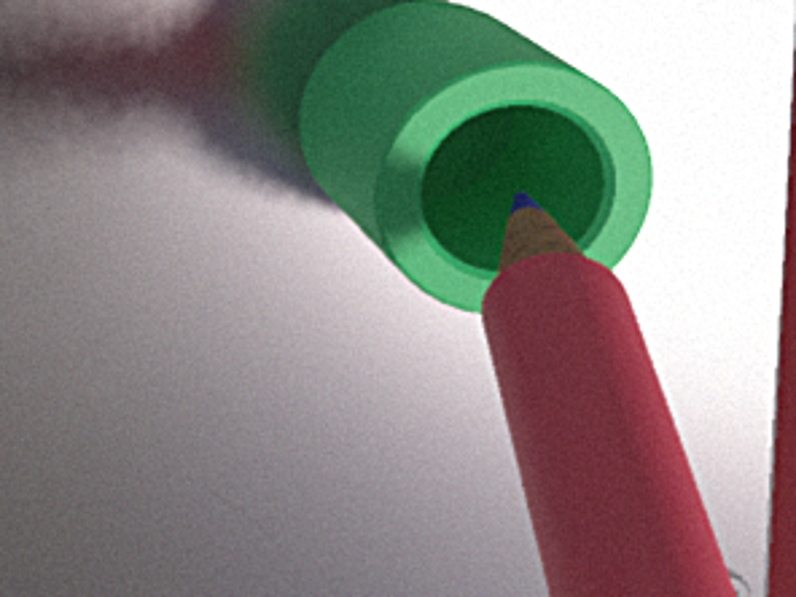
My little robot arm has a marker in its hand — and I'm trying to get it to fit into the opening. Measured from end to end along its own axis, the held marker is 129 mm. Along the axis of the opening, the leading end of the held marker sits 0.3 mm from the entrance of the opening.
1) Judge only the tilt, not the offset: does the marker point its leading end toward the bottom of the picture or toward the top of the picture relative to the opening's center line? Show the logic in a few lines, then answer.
Leading end at [521, 197]
50 mm back along its center line: [624, 542]
If it were straight, that would be at [789, 417]
The difference has a component of 145.1 px toward the bottom of the picture
At about 12.76 px/mm, that's 145.1 / 12.76 = 11.4 mm
Its rear end leans asin(11.4 / 50) = 13° that way, so its leading end points toward the top of the picture
Answer: up

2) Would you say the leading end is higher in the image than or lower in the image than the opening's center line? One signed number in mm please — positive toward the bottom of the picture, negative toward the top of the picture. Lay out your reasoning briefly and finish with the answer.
Leading end at [521, 197], opening at [514, 191]
Gap along the axis ≈ 0.3 mm
Pushed straight in, it lands at [519, 196]
Its miss has a component of 4.2 px toward the bottom of the picture
Scale that way ≈ 10.2 px/mm
Offset = 4.2 / 10.2 = 0.4 mm
Answer: 0.4

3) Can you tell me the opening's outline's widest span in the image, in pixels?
188

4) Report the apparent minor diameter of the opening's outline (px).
164

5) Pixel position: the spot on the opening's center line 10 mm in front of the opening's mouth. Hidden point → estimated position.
[557, 226]

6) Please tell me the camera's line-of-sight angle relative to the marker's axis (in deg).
32

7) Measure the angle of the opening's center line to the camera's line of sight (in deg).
27

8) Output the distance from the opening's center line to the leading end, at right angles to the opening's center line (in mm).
0.6
